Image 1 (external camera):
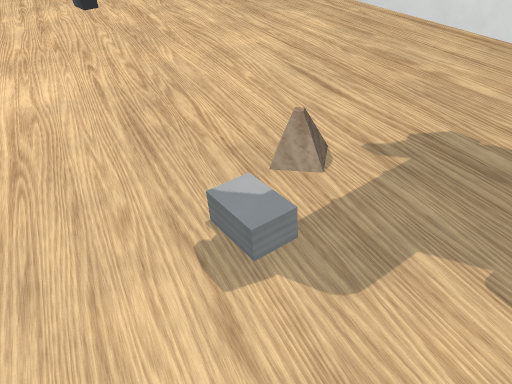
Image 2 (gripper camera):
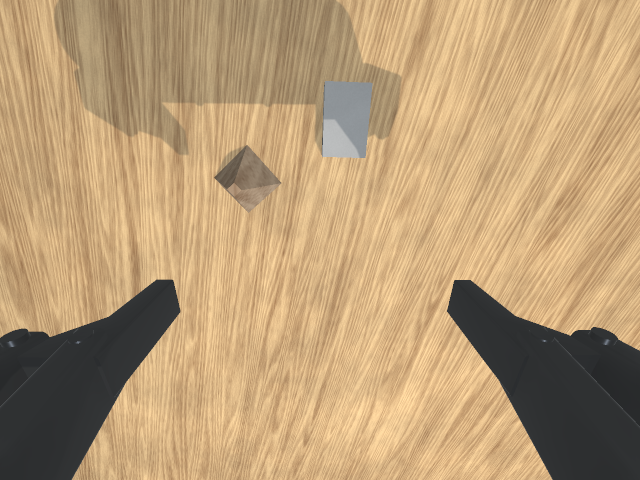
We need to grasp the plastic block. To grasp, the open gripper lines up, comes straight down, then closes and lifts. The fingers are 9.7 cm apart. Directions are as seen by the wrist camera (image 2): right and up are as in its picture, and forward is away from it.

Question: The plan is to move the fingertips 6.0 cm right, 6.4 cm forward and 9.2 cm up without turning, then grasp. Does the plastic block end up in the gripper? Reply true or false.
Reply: false

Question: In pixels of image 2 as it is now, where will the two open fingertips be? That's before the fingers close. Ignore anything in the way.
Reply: (336, 120) and (495, 122)
